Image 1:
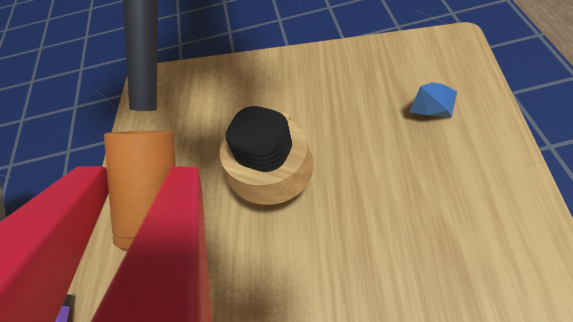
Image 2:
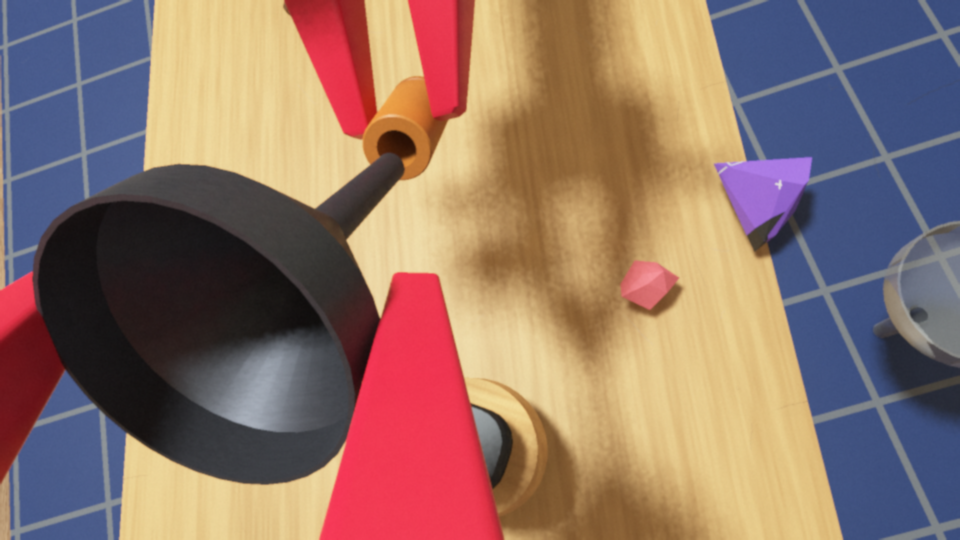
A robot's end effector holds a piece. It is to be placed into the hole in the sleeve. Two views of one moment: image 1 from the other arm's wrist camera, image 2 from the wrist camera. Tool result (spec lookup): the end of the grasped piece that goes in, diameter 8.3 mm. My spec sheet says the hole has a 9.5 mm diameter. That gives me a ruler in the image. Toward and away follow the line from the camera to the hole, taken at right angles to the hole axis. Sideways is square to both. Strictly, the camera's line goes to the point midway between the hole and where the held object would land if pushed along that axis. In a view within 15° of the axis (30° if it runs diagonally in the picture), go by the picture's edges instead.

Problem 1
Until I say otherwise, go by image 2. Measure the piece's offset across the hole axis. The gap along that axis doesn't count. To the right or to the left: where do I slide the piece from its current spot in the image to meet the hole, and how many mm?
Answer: To the left, 0.9 mm
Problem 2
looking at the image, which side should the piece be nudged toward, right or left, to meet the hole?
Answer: left
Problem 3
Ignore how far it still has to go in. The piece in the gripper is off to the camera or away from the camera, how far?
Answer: Away from the camera, 1.6 mm.
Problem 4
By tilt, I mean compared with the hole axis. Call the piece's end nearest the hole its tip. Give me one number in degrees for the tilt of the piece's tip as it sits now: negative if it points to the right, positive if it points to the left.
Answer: -8°
